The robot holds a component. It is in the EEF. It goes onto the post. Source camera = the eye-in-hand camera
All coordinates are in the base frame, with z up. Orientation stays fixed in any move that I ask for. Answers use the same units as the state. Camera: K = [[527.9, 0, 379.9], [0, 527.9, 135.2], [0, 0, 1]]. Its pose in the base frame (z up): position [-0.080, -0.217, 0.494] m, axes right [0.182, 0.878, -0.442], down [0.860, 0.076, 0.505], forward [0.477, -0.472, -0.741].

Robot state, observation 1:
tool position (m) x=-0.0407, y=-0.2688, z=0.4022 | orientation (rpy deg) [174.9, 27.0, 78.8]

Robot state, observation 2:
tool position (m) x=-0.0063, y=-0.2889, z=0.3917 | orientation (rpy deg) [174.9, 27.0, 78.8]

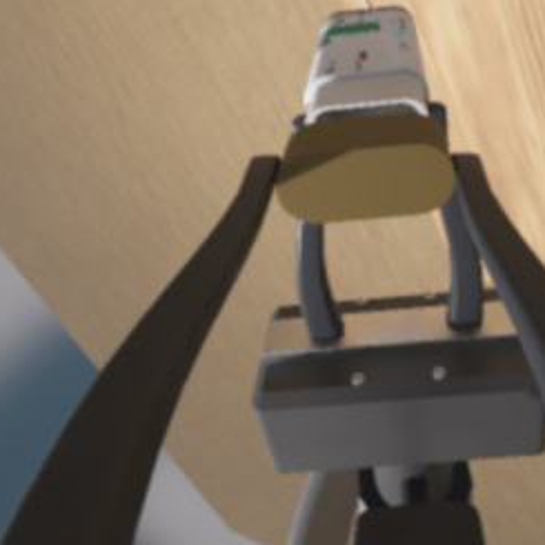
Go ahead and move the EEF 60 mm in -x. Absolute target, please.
x=-0.0663, y=-0.2889, z=0.3917

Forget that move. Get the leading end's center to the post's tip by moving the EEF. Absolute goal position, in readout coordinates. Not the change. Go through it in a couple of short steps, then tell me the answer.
Now at x=-0.0063, y=-0.2889, z=0.3917
Move by x=0.0031, y=-0.0106, z=-0.0189
x: -0.0063 + 0.0031 = -0.0032
y: -0.2889 - 0.0106 = -0.2995
z: 0.3917 - 0.0189 = 0.3728
Answer: x=-0.0032, y=-0.2995, z=0.3728

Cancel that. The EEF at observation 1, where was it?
x=-0.0407, y=-0.2688, z=0.4022

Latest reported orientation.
[174.9, 27.0, 78.8]
